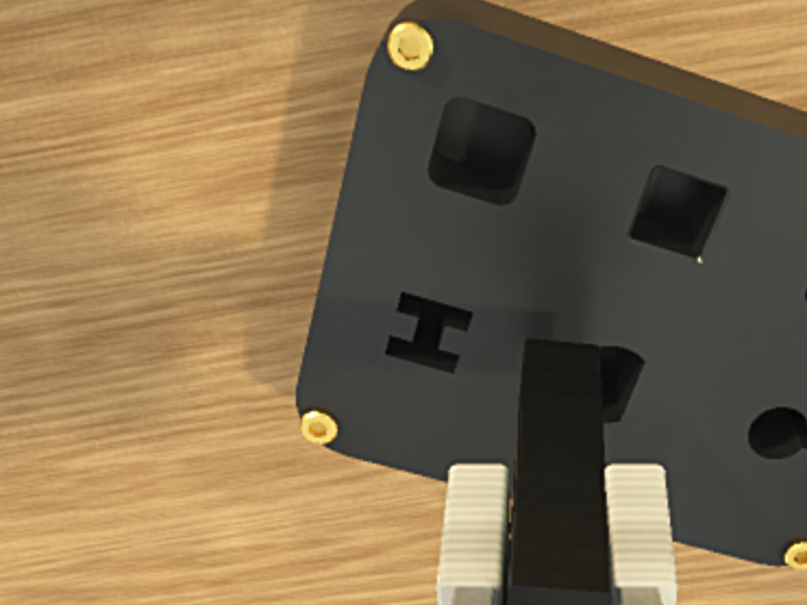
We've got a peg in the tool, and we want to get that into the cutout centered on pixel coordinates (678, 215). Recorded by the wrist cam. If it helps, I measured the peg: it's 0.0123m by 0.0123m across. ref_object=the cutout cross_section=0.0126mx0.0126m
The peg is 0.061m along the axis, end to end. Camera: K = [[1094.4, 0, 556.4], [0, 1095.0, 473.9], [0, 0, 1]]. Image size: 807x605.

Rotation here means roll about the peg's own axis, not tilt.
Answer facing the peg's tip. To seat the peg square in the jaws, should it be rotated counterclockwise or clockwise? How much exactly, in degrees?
Clockwise, 6°
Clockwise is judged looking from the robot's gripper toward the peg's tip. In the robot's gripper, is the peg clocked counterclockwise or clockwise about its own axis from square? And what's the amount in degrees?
Clockwise, 6°
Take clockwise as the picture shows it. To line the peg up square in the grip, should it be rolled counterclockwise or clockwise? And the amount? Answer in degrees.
Counterclockwise, 6°
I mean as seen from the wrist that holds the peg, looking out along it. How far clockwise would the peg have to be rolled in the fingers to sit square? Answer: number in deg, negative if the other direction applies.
-6
